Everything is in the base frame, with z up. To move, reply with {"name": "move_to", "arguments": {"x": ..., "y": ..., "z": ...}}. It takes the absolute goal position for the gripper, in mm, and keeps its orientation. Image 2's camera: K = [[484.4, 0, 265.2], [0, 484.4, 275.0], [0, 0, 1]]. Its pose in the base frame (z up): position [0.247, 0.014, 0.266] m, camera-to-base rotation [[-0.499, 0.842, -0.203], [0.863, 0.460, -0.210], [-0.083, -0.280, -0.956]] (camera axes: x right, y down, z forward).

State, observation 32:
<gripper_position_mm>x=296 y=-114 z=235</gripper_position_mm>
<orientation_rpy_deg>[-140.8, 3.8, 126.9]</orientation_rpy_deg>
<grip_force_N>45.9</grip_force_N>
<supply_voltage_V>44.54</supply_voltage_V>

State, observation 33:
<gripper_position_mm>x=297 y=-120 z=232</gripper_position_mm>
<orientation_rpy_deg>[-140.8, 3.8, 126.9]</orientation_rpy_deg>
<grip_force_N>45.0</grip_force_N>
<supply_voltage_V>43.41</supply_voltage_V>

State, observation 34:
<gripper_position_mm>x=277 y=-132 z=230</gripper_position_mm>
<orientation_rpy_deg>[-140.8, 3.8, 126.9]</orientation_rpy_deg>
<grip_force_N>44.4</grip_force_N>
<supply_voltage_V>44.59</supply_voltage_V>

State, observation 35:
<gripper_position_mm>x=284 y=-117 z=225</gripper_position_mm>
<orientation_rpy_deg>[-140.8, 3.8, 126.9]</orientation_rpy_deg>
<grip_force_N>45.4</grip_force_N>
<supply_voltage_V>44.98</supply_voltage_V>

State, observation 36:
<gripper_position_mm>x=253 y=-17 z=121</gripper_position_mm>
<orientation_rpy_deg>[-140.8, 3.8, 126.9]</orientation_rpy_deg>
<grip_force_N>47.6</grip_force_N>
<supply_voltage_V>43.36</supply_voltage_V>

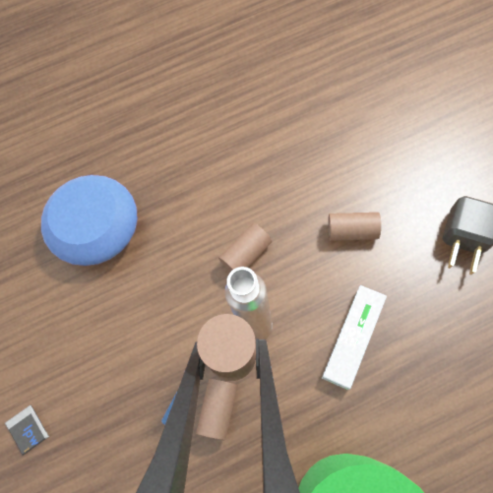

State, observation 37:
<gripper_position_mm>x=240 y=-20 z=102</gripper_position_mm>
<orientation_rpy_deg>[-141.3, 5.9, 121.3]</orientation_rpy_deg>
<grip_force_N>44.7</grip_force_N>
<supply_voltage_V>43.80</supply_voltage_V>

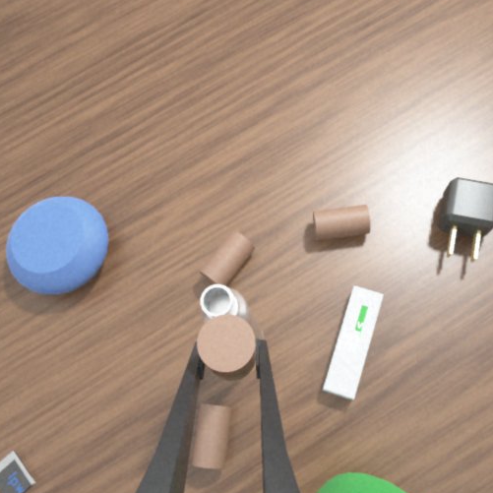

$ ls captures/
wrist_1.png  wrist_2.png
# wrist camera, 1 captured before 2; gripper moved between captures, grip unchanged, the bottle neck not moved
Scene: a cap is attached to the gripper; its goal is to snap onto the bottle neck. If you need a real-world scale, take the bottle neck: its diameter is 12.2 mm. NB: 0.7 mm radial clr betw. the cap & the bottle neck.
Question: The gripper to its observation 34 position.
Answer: {"name": "move_to", "arguments": {"x": 277, "y": -132, "z": 230}}

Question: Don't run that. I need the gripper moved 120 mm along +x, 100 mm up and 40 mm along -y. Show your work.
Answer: Now at x=240 y=-20 z=102
Move by x=120 y=-40 z=100
x: 240 + 120 = 360
y: -20 - 40 = -60
z: 102 + 100 = 202
So: {"name": "move_to", "arguments": {"x": 360, "y": -60, "z": 202}}
